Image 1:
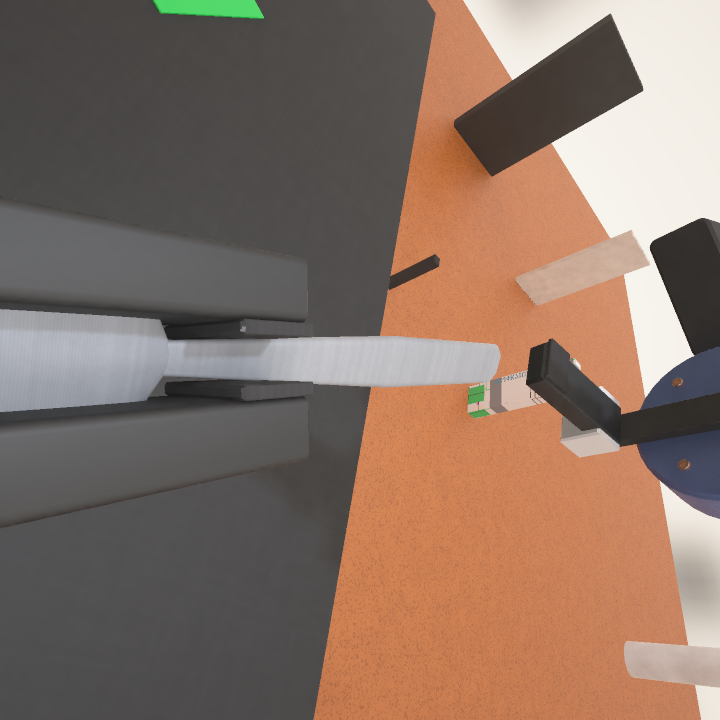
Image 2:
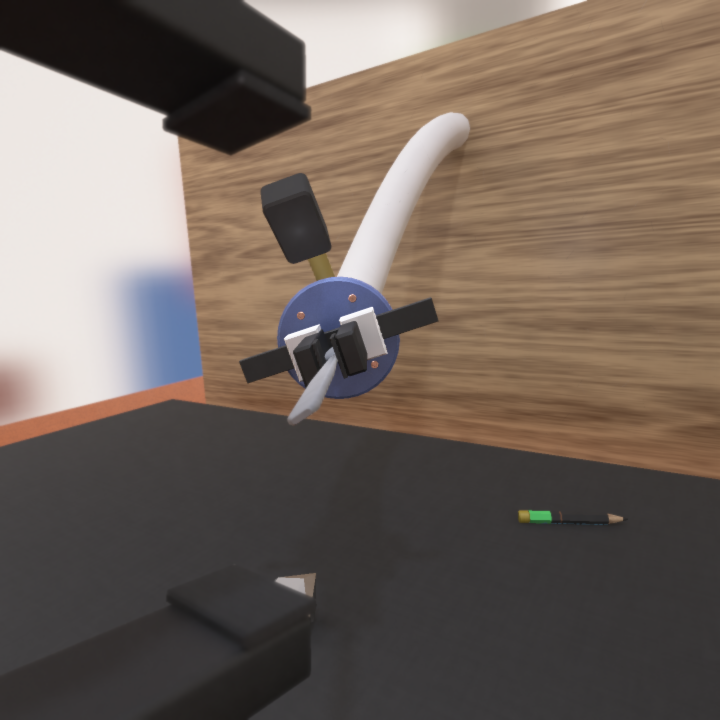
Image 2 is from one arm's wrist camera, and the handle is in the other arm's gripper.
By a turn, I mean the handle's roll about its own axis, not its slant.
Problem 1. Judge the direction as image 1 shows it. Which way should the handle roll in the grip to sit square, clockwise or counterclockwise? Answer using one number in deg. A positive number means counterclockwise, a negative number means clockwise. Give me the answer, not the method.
+16

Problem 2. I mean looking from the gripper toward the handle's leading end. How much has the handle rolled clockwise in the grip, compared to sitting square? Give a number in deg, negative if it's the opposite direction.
+16

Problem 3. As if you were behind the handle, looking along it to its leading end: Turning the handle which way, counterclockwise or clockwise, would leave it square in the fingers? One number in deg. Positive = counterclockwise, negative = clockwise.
+16
